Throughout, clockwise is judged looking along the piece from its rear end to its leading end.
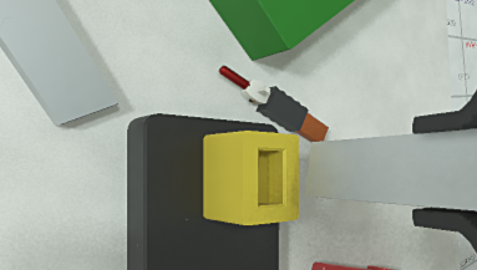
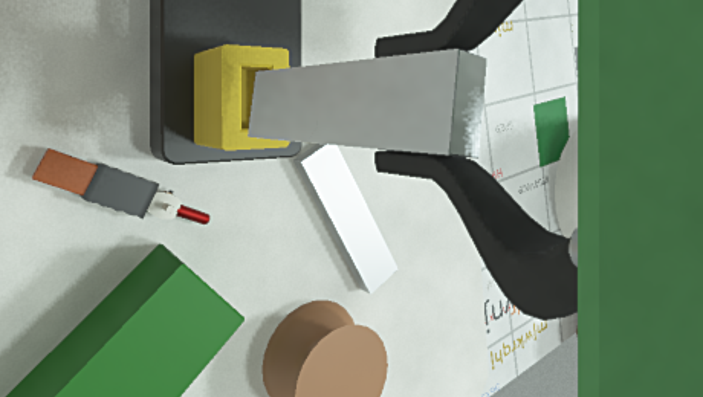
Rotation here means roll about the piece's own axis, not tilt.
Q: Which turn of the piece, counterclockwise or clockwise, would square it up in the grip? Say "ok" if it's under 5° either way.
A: counterclockwise
